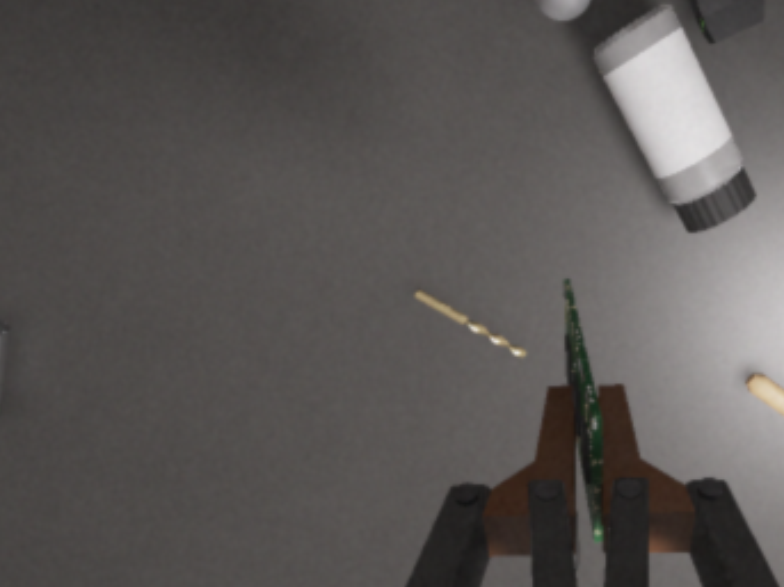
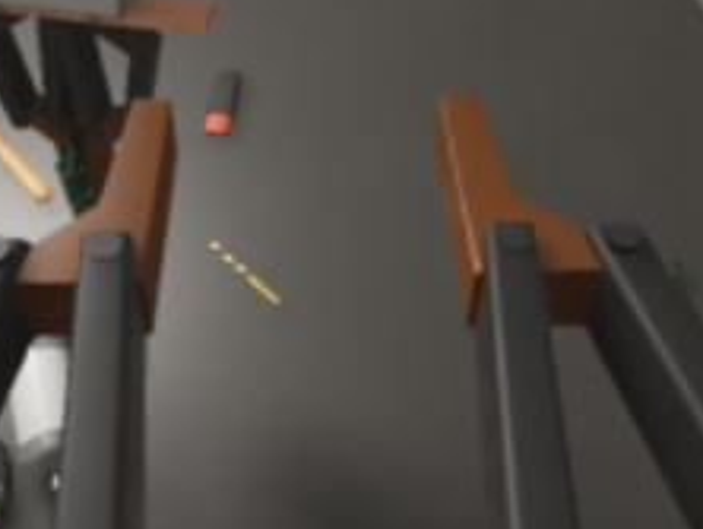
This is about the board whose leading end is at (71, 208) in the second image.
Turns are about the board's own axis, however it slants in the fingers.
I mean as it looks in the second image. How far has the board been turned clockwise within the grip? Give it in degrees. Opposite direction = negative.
-7
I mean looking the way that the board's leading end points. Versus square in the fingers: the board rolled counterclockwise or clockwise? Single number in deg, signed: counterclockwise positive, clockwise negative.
-7
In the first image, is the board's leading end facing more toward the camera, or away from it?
toward
